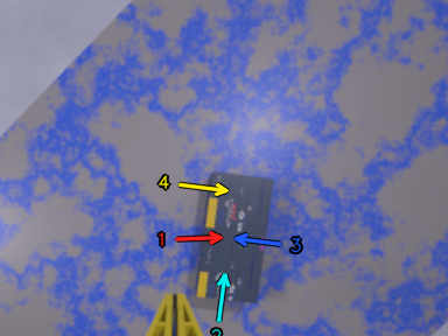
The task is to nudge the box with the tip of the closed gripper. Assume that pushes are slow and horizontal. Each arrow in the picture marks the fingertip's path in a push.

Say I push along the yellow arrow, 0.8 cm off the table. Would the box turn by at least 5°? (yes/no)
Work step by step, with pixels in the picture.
The push goes from [180, 184] to [226, 190].
In the picture, it goes mostly right.
The center of mass is at [231, 237].
The push's line passes above the center of mass.
Pushing right, above the center of mass, turns it clockwise.
Answer: yes
